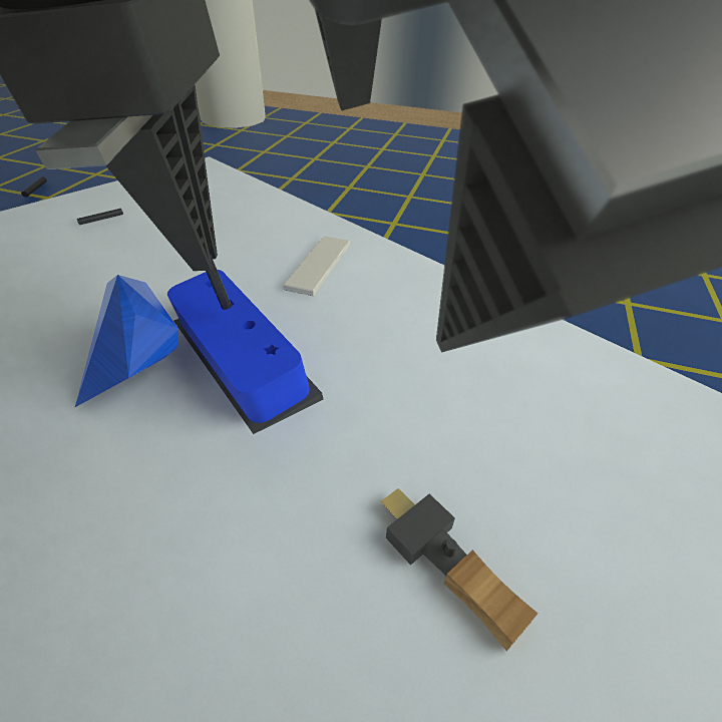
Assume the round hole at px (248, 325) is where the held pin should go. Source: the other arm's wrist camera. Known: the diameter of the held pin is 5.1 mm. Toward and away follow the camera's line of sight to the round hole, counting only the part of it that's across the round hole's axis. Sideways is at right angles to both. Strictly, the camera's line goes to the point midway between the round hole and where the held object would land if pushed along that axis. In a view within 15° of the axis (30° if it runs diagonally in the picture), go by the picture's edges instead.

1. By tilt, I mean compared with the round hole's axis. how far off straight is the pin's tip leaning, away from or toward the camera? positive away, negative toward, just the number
-8°
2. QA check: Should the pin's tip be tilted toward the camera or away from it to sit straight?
The tip should be tilted 8° away from the camera.
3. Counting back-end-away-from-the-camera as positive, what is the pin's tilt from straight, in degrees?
8 degrees
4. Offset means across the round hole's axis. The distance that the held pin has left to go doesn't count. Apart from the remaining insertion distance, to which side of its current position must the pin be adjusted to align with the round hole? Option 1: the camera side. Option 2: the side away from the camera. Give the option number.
1
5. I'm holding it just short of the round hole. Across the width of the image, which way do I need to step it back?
To the right.
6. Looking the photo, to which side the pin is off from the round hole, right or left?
Left
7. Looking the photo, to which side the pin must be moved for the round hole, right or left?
Right
